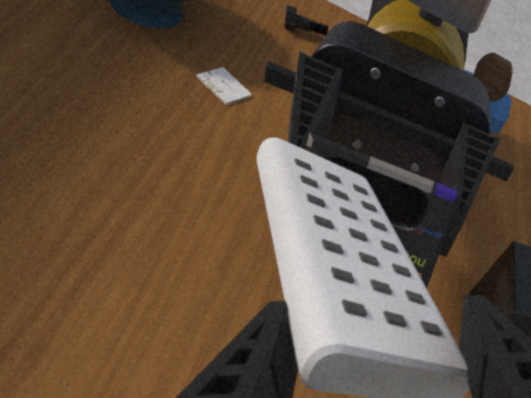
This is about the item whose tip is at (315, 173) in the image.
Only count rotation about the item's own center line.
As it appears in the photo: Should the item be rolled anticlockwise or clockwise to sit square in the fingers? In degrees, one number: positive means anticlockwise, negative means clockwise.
30

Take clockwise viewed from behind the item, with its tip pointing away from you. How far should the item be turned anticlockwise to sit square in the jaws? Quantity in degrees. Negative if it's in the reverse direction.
30
